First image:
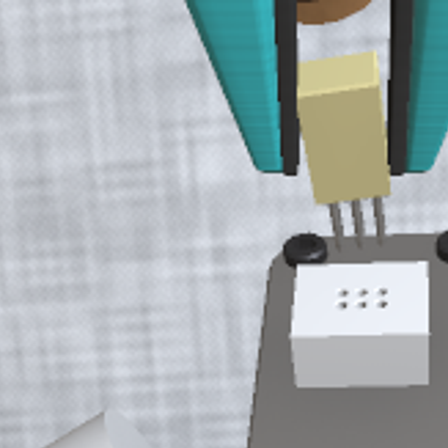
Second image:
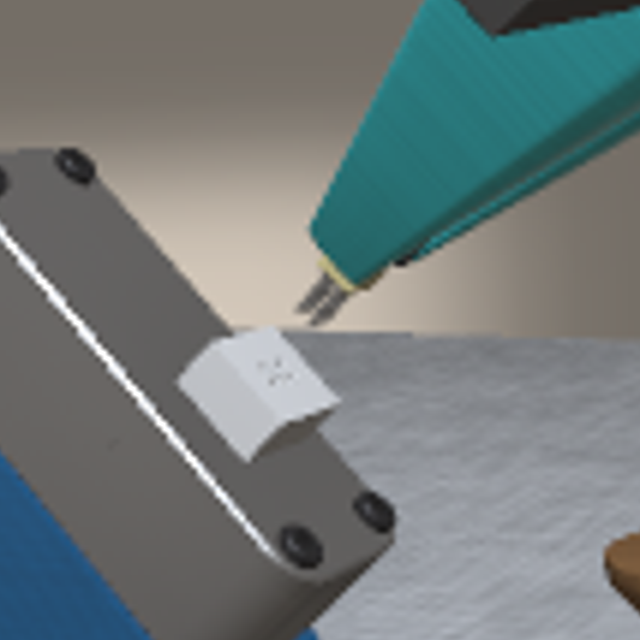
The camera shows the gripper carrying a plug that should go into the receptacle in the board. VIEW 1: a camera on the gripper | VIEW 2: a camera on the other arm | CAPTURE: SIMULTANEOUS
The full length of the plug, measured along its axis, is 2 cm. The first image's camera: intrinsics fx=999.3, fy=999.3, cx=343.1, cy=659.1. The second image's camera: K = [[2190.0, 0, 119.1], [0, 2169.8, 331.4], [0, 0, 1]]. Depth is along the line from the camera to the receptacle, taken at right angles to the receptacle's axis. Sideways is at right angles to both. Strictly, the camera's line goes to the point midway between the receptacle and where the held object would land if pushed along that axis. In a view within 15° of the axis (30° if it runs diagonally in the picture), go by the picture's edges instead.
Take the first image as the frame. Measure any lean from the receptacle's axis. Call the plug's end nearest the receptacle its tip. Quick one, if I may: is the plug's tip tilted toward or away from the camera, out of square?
Away

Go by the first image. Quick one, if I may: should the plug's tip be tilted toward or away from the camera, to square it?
Toward

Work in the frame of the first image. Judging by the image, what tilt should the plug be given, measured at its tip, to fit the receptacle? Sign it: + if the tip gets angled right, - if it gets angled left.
-5°

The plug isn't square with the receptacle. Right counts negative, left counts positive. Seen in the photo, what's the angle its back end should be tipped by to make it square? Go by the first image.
-5°

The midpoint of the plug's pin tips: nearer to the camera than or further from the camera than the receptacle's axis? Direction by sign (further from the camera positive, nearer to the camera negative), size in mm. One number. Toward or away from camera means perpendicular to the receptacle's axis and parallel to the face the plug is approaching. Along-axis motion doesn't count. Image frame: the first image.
-1.9

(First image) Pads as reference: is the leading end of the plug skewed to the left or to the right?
right
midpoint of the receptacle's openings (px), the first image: (360, 298)
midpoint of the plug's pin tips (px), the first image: (361, 238)
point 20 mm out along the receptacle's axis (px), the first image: (353, 146)
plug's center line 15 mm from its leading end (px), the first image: (343, 120)
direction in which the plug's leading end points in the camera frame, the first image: [0.14, 0.49, 0.86]
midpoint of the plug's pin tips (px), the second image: (311, 316)
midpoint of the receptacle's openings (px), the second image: (277, 373)
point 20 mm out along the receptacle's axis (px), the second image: (370, 275)
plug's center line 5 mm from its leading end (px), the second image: (333, 289)
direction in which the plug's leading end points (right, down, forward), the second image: [-0.57, 0.73, 0.37]
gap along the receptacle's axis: 9.7 mm
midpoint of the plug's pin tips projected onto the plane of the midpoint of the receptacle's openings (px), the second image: (267, 363)
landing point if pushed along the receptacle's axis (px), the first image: (364, 307)
